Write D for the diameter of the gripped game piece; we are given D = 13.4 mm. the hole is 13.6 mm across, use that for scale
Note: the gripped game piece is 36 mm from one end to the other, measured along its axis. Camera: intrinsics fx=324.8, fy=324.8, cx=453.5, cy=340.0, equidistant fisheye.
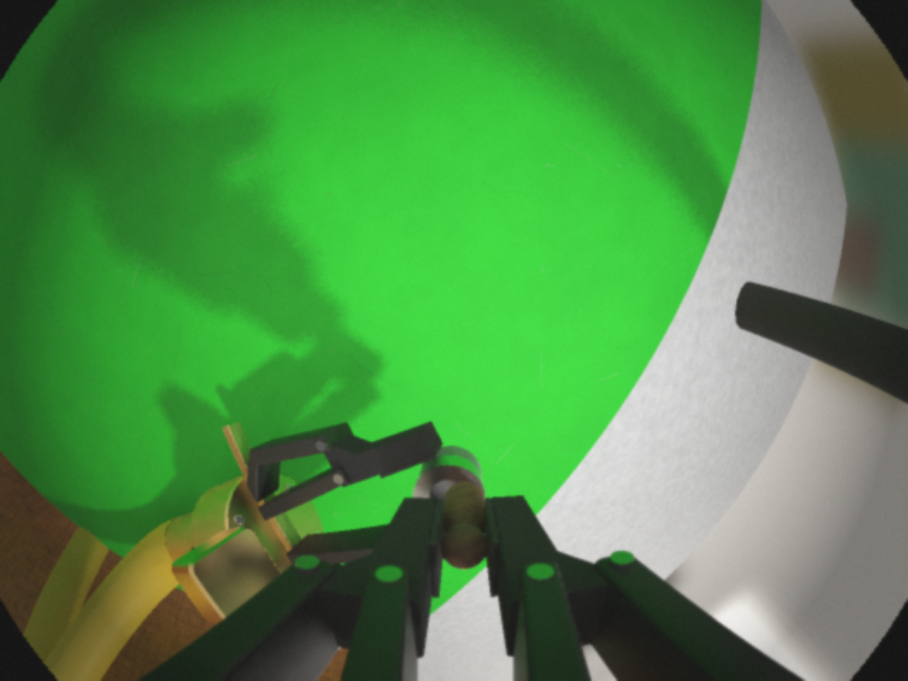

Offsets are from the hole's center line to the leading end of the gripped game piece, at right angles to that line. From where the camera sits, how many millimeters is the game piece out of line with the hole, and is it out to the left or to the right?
5.3 mm, to the right

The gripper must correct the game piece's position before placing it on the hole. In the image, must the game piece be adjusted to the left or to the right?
To the left

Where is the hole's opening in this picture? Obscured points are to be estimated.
(449,498)

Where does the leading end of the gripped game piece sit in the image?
(464,498)

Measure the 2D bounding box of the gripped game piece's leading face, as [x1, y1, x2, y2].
[446, 482, 483, 514]

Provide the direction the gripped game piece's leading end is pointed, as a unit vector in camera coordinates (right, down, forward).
[0.03, 0.05, 1.00]

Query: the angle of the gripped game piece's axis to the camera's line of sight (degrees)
25.0°

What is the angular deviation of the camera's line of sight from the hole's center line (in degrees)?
25.0°

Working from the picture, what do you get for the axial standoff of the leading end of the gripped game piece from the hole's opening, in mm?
0.2 mm

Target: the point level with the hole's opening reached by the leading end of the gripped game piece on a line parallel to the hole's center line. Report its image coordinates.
(464,498)
